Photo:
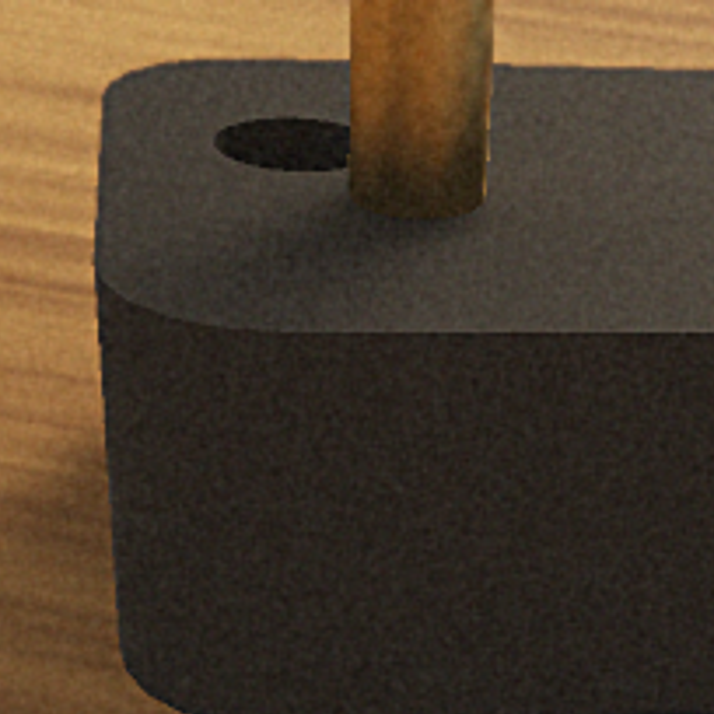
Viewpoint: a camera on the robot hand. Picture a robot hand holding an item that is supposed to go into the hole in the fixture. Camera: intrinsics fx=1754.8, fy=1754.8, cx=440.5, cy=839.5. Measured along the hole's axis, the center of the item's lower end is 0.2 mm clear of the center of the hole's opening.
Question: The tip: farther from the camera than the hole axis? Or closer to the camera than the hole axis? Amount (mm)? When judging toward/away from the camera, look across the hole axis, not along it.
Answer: closer, 6.9 mm
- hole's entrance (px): [296, 143]
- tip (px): [417, 193]
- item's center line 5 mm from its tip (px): [420, 77]
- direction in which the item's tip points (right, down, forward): [-0.04, 0.77, 0.64]
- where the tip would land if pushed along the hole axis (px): [416, 199]
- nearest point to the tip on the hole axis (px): [296, 138]
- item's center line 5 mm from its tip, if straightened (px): [422, 77]
